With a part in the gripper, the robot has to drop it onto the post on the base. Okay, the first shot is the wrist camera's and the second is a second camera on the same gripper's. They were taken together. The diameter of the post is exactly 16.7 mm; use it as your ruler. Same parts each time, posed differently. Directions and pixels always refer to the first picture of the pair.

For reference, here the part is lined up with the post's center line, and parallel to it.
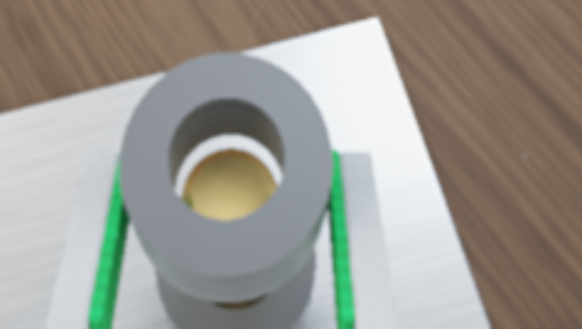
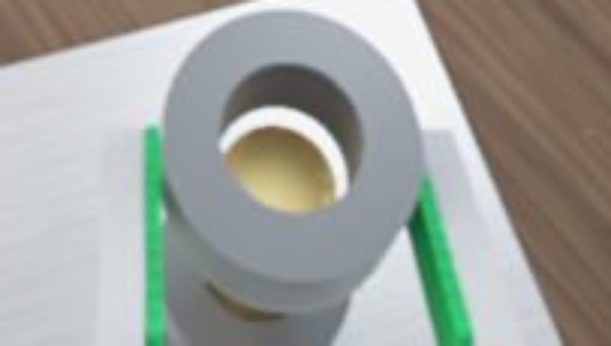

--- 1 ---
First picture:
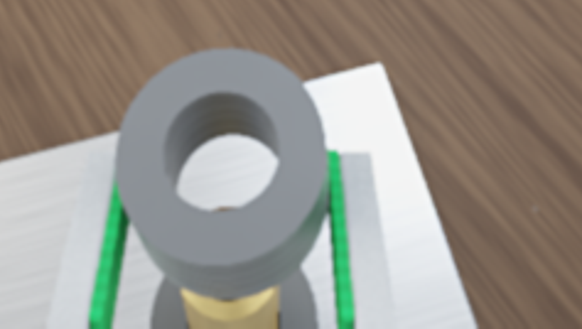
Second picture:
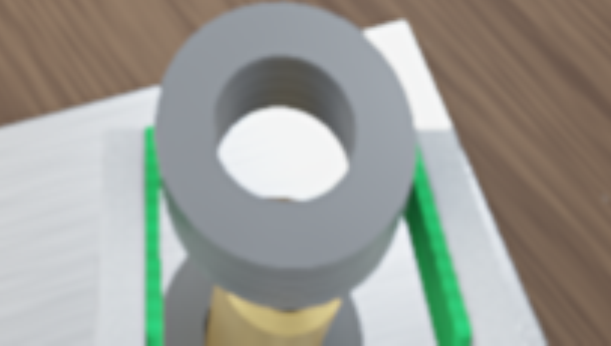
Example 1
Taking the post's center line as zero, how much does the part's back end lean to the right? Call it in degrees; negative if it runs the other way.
-4

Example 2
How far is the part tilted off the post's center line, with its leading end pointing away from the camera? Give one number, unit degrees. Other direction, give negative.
-2

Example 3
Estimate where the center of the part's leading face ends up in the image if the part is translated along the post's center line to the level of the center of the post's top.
(231, 192)

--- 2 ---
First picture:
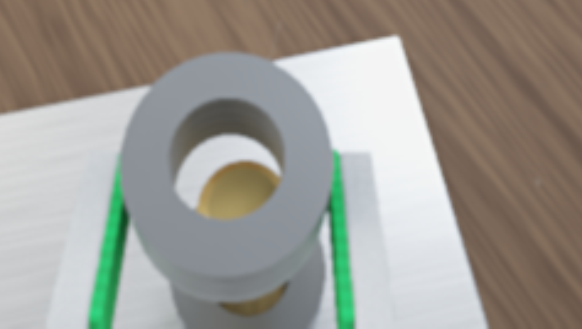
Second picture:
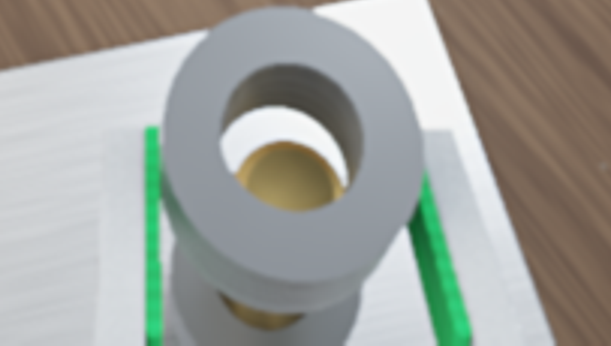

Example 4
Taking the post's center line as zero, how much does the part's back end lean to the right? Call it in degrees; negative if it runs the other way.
0

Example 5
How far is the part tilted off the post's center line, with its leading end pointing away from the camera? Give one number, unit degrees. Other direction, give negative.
0

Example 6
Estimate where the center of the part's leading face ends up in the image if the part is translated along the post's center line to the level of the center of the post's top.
(230, 206)

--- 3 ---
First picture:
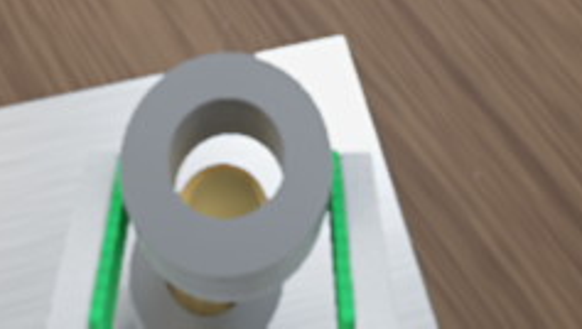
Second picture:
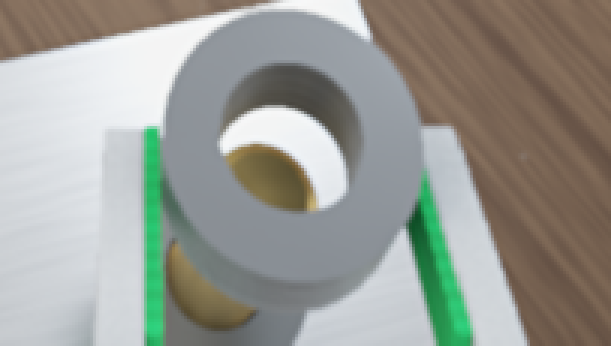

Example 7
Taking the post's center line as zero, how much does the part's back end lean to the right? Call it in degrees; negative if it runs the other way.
-6

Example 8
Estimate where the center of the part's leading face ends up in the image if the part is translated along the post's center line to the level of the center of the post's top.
(224, 208)
